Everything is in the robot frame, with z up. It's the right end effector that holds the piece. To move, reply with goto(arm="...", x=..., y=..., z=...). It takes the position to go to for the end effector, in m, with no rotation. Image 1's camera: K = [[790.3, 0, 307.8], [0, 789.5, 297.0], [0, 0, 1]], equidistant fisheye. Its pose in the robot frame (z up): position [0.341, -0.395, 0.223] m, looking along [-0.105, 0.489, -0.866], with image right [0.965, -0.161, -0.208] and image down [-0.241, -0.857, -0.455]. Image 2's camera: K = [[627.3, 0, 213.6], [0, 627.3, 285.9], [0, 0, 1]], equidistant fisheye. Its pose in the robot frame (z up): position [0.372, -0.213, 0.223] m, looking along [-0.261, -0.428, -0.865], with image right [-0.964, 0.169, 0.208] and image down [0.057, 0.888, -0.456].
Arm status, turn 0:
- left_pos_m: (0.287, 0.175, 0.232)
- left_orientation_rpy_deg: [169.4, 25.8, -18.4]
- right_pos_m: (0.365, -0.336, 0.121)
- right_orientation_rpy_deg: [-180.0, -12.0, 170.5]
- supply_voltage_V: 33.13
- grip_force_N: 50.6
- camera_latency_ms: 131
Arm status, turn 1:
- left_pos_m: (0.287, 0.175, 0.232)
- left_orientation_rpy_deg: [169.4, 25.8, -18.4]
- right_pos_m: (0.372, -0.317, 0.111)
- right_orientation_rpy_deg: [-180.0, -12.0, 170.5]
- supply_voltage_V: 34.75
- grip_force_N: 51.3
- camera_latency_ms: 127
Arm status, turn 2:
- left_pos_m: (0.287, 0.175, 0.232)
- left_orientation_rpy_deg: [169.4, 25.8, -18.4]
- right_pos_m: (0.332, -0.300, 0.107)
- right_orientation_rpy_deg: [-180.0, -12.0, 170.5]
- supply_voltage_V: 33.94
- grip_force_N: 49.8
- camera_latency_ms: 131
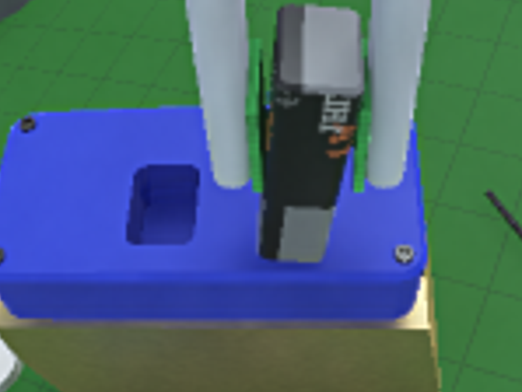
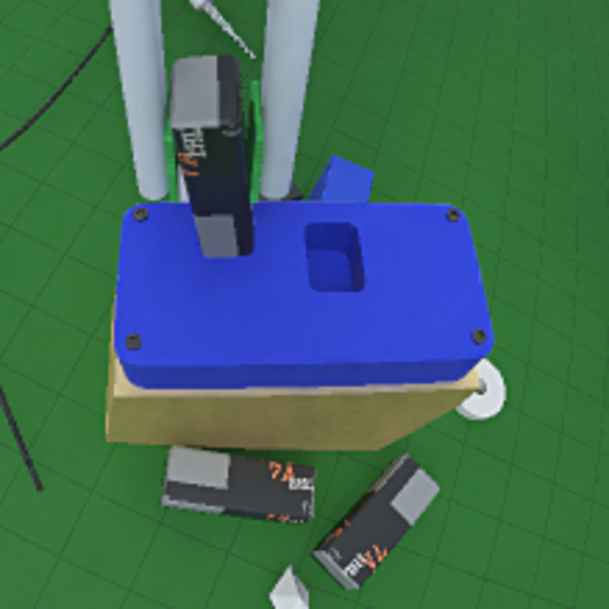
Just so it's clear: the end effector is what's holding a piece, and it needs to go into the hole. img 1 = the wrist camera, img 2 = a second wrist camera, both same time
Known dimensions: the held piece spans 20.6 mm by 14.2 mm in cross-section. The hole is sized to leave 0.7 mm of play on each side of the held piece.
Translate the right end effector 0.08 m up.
goto(arm="right", x=0.332, y=-0.300, z=0.187)
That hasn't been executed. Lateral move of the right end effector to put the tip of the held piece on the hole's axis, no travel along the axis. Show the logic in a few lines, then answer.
Now at (0.332, -0.300, 0.107)
Move by (-0.027, 0.012, 0.006)
x: 0.332 - 0.027 = 0.305
y: -0.300 + 0.012 = -0.288
z: 0.107 + 0.006 = 0.113
Answer: goto(arm="right", x=0.305, y=-0.288, z=0.113)
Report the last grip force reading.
49.8 N
